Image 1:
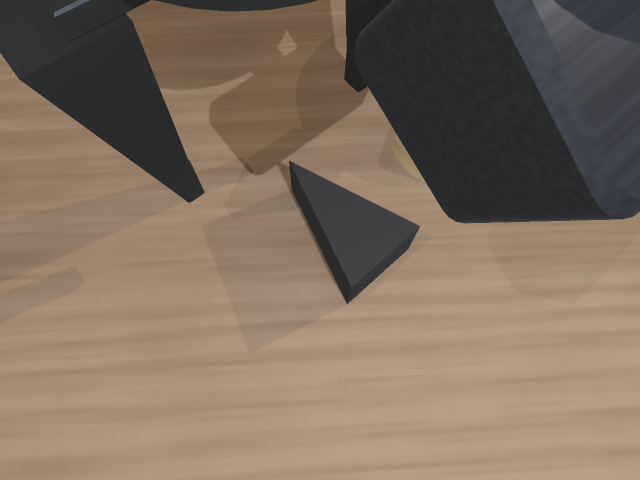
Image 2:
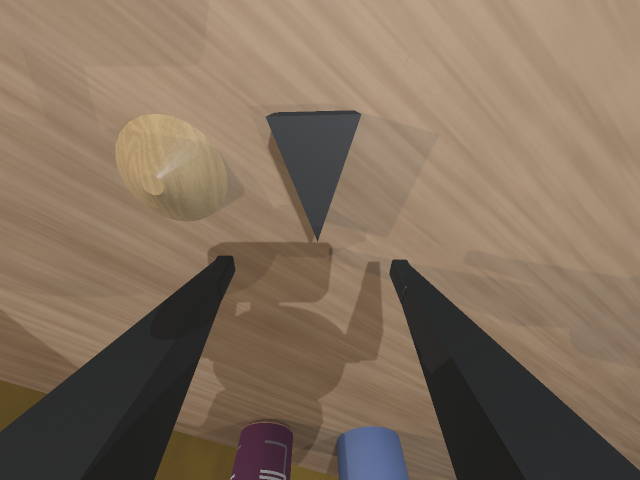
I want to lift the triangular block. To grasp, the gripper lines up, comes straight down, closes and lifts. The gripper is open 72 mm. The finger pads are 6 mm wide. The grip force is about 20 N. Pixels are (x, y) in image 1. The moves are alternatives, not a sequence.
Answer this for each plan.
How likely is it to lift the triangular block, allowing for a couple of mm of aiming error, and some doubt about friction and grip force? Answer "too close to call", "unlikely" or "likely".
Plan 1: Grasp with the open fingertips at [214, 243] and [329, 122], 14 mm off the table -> too close to call
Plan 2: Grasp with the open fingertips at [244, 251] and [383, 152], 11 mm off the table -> likely
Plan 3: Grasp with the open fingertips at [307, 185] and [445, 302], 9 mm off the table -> unlikely
